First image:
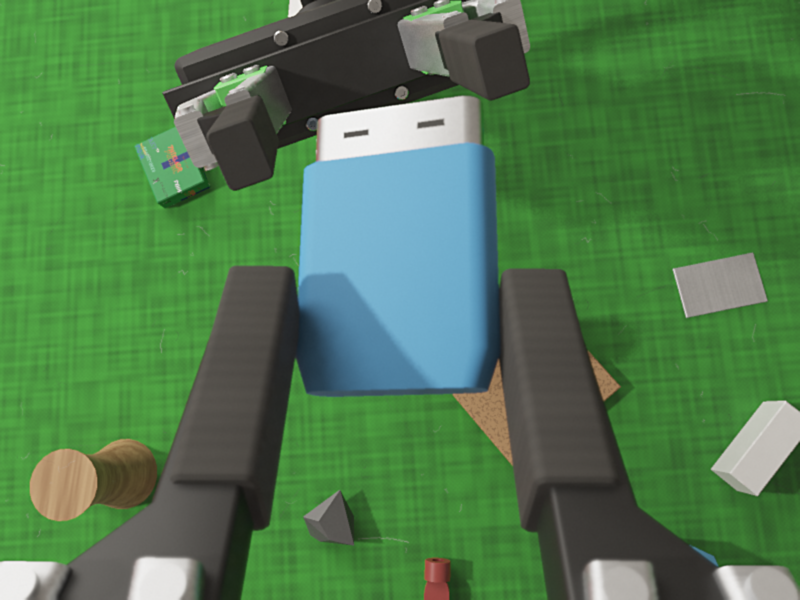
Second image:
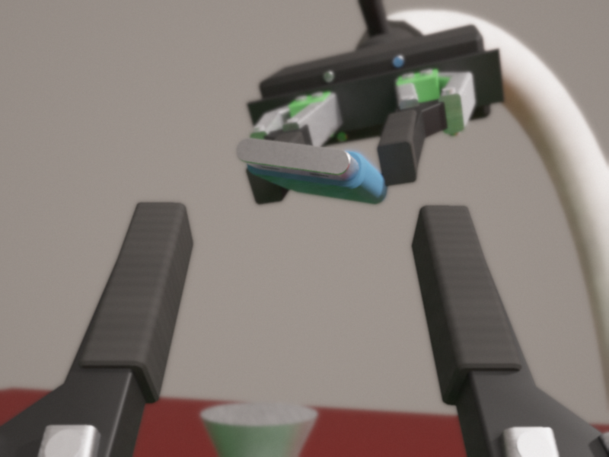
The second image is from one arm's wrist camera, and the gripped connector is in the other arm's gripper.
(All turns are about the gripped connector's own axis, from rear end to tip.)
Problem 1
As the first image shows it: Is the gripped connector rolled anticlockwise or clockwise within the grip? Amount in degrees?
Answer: anticlockwise, 16°
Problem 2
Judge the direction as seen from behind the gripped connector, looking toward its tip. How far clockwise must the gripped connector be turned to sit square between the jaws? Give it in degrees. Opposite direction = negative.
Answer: 16
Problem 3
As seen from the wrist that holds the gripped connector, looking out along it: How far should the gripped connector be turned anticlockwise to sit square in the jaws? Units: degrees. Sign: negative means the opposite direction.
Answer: -16
